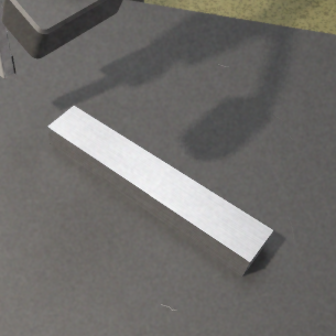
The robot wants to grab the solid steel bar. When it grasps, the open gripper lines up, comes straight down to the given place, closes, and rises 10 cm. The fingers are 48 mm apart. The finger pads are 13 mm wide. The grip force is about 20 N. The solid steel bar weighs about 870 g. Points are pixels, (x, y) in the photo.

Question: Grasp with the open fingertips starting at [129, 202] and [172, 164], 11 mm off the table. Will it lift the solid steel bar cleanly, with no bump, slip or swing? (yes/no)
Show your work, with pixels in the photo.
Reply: Way in: clear.
The fingers overlap it by 10 mm from their tips.
Width at the pads: 30 mm
Once gripped, the pads press on it head-on.
Weight: about 870 g
Center of mass: [149, 182], 1 mm horizontally from the middle of where it's gripped
The pads can hold that.
Answer: yes
